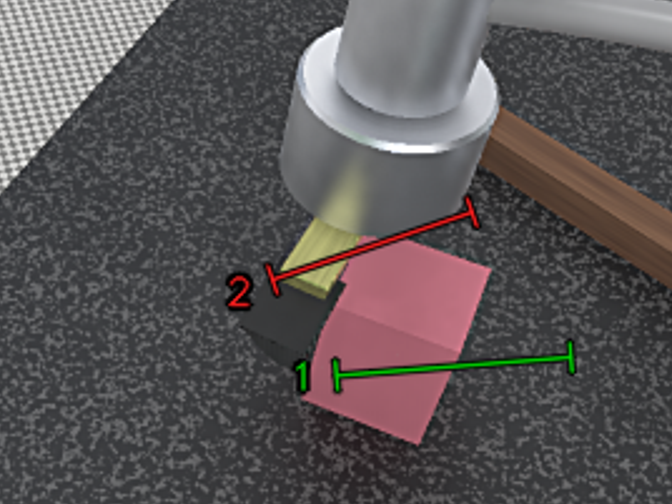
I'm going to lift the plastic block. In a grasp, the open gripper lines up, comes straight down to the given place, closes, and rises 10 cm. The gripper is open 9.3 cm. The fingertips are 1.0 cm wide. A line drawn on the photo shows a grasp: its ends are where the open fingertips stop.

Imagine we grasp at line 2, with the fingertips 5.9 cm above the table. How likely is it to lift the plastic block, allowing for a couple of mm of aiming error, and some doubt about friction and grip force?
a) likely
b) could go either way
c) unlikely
c
